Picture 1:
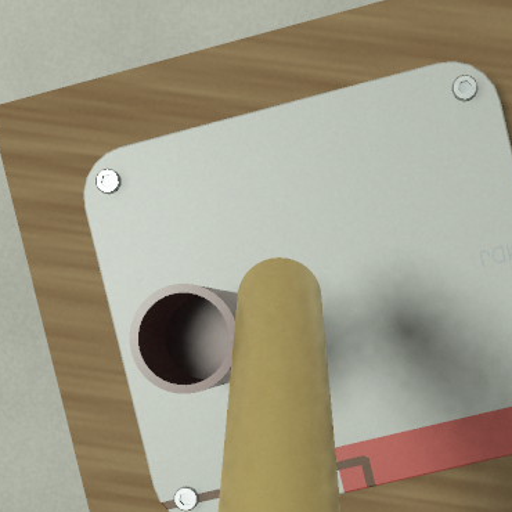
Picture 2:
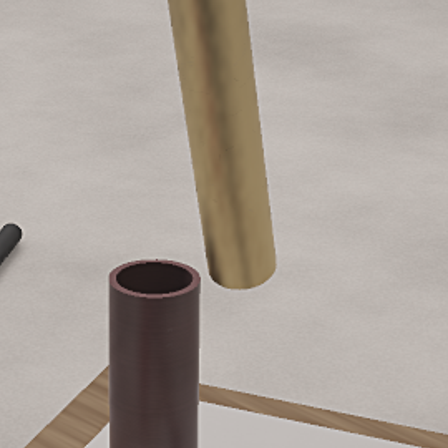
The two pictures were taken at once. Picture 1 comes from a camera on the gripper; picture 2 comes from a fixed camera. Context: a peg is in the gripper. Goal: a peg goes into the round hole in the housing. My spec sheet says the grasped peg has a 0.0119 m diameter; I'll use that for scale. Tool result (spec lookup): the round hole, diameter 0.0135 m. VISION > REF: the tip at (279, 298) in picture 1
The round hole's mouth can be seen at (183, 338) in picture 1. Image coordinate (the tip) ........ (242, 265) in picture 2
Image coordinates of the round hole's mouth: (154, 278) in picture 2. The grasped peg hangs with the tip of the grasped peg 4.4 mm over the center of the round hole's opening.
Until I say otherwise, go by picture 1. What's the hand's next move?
Tilt the peg's rear end 6 degrees left and 20 degrees up in the image, pivoting on its tip. Move the peg 14.5 mm left and 5.8 mm down in the image. Then push it straight in.
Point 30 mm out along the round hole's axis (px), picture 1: (141, 341)
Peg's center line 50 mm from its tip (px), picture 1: (279, 447)
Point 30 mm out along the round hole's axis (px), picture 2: (155, 115)
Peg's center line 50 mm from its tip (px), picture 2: (211, 32)
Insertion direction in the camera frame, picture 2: [-0.02, 0.91, 0.41]
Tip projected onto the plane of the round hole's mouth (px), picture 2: (241, 288)
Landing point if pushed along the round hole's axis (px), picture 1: (282, 298)
